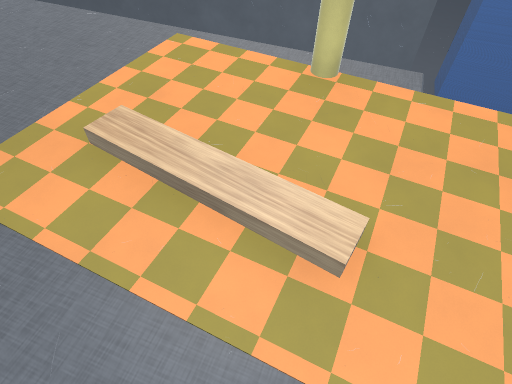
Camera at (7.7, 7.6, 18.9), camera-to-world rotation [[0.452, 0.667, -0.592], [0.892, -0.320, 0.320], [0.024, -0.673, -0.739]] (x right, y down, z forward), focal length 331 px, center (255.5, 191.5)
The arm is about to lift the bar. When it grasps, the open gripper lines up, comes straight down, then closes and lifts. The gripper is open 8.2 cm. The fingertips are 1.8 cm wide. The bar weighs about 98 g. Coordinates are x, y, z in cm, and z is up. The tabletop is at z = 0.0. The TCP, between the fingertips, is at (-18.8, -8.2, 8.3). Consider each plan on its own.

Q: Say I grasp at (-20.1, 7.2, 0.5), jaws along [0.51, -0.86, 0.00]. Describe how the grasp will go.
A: It's held firmly, and lifts cleanly.

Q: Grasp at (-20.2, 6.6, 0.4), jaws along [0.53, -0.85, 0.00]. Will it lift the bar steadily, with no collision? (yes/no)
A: yes

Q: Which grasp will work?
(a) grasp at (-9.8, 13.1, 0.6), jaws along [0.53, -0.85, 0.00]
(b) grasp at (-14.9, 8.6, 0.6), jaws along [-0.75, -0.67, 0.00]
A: (a)

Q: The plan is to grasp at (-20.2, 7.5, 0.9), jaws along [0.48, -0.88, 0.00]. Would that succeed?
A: Yes.

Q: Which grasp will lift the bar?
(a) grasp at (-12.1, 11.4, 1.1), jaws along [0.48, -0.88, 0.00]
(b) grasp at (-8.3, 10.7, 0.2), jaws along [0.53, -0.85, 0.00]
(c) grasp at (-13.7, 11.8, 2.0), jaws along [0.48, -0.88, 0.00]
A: (a)

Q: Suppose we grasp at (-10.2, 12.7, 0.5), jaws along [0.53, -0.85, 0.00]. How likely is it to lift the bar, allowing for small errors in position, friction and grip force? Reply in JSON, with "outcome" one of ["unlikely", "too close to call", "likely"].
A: {"outcome": "likely"}
